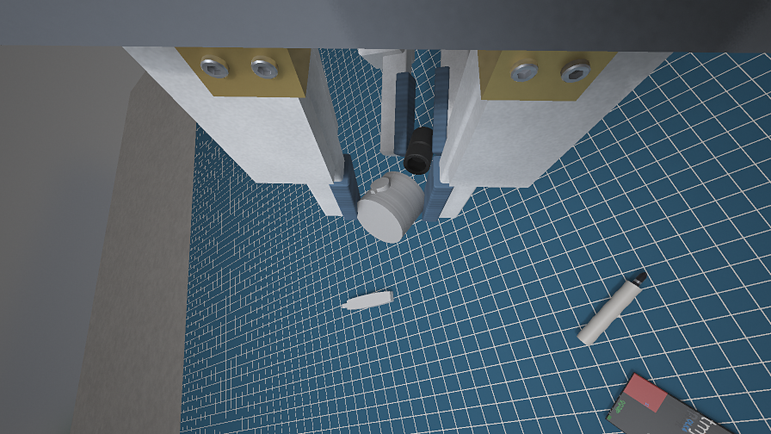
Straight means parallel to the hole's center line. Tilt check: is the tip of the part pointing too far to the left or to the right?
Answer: right
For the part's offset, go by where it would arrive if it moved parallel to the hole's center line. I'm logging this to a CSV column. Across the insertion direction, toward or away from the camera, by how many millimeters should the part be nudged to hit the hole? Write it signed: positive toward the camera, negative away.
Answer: 1
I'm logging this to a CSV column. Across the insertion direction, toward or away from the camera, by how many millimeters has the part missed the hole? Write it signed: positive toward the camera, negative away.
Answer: -1
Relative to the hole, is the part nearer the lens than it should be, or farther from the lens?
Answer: Farther
